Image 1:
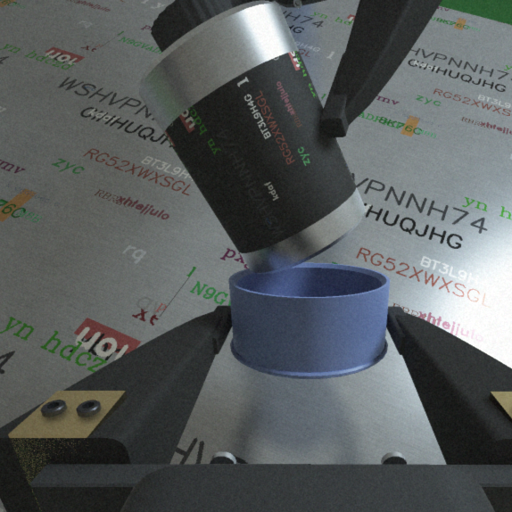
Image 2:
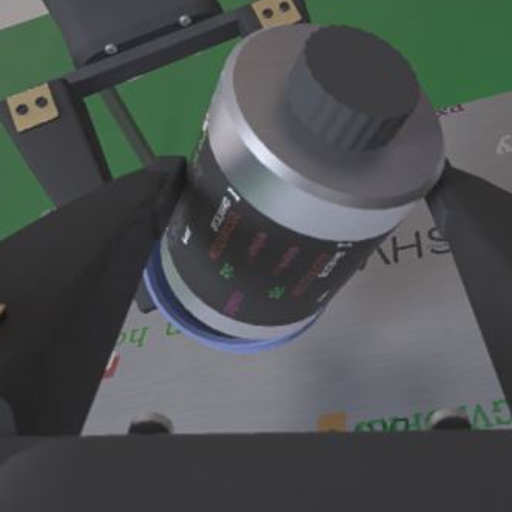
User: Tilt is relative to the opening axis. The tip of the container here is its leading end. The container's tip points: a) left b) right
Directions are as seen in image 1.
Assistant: b
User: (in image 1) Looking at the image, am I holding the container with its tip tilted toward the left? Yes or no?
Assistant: No
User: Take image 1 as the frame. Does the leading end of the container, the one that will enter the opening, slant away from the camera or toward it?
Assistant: away
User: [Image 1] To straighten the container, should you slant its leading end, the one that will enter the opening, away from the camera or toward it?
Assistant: toward
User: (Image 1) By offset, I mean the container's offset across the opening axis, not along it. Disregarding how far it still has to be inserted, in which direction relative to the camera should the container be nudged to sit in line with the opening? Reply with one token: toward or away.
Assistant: toward
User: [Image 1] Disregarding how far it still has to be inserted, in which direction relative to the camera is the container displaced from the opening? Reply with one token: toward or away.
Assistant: away
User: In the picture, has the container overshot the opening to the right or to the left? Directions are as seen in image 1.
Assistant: It has overshot to the left.
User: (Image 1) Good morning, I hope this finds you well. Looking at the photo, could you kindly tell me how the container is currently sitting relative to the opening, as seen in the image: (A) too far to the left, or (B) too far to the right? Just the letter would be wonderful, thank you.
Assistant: A
